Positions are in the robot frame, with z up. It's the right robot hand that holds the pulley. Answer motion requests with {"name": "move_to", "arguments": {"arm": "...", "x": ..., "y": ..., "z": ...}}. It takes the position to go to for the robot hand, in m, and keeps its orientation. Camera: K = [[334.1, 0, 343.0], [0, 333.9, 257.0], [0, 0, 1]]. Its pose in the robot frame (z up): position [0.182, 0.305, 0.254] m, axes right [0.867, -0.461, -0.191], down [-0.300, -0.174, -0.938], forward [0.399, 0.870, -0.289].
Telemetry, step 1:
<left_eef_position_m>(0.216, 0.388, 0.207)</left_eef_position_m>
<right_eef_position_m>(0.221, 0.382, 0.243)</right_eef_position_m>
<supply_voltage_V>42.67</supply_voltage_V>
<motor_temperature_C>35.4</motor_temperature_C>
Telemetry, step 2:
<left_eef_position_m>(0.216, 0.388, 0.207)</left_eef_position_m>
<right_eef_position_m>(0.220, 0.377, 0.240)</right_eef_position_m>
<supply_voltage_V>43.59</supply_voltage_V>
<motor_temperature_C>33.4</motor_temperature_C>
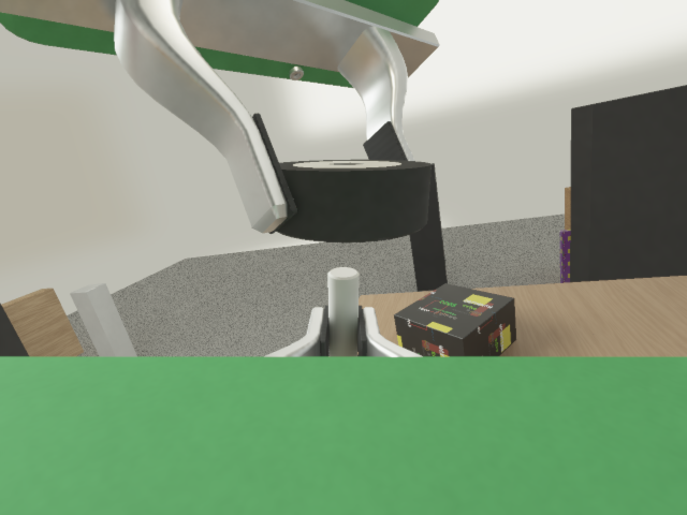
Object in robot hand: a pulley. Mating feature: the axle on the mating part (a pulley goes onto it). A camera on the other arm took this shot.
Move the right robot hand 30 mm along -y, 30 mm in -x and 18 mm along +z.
{"name": "move_to", "arguments": {"arm": "right", "x": 0.190, "y": 0.347, "z": 0.258}}
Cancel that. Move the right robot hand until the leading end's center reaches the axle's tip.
{"name": "move_to", "arguments": {"arm": "right", "x": 0.217, "y": 0.378, "z": 0.227}}
